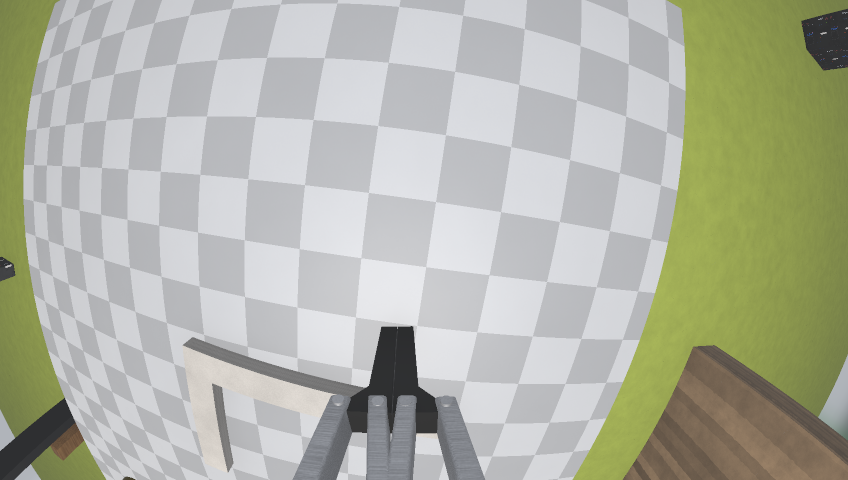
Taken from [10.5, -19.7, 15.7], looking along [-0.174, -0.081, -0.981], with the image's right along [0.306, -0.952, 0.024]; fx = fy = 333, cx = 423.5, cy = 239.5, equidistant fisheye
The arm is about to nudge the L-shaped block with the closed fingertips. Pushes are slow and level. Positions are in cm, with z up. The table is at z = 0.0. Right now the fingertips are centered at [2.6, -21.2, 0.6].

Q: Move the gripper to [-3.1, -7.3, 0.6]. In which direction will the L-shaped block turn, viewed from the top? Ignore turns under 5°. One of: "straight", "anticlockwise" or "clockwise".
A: straight

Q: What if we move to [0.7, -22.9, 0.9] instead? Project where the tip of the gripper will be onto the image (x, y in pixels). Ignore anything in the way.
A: [418, 378]

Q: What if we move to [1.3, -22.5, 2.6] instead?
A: [415, 387]
